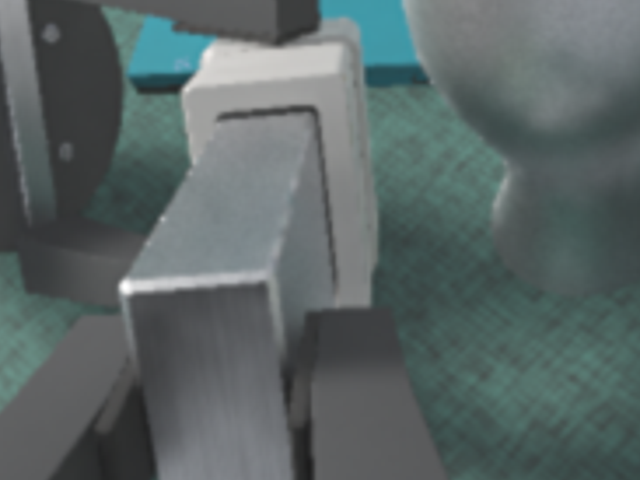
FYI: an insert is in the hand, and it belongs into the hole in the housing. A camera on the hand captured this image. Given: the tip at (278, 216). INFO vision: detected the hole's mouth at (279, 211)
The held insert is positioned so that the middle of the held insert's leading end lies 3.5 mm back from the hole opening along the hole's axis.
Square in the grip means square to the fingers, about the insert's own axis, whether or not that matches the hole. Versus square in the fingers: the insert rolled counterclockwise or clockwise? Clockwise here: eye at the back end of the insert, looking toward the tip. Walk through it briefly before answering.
Across its tip, its midline runs from (235, 220) to (321, 212)
Square in the fingers, that would run from (235, 218) to (321, 215)
So it's rolled about 3° counterclockwise
=> counterclockwise
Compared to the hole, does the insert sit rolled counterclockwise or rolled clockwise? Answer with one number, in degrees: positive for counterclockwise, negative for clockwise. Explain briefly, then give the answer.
Across its tip, its midline runs from (235, 220) to (321, 212)
Matched to the hole, that would run from (235, 220) to (321, 212)
So it's rolled about 0°
=> 0
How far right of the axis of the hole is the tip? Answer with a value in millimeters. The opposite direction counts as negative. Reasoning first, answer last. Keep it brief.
Tip at (278, 216), hole at (279, 211)
Gap along the axis ≈ 3.5 mm
Pushed straight in, it lands at (279, 210)
Its miss has a component of 0.3 px right
Scale that way ≈ 5.28 px/mm
Offset = 0.3 / 5.28 = 0.1 mm
=> 0.1
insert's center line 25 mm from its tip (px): (265, 264)
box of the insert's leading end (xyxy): [222, 116, 331, 310]
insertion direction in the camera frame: [0.02, -0.35, 0.94]
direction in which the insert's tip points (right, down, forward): [0.02, -0.35, 0.94]
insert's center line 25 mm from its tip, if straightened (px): (265, 264)
